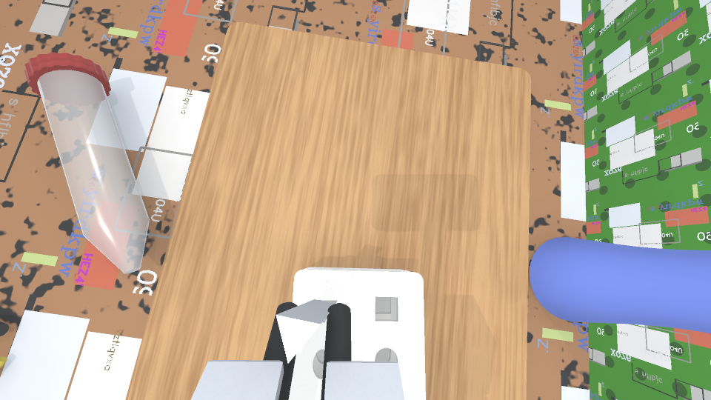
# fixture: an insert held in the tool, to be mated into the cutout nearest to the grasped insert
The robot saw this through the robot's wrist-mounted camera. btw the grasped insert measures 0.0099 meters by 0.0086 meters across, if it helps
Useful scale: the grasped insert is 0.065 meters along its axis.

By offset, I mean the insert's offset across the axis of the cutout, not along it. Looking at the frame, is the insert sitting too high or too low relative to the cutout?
Too high
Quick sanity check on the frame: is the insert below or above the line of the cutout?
Above
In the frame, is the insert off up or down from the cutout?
up
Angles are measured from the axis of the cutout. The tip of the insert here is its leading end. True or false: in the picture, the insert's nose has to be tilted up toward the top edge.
True
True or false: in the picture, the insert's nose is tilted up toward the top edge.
False
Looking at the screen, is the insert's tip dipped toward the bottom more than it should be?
Yes
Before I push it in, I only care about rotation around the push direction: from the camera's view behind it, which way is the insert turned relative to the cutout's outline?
Clockwise
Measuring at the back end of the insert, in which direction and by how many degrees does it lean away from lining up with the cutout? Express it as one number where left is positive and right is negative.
+2°
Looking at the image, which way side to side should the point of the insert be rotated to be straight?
Left
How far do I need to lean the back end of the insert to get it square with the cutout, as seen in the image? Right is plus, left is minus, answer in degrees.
2°
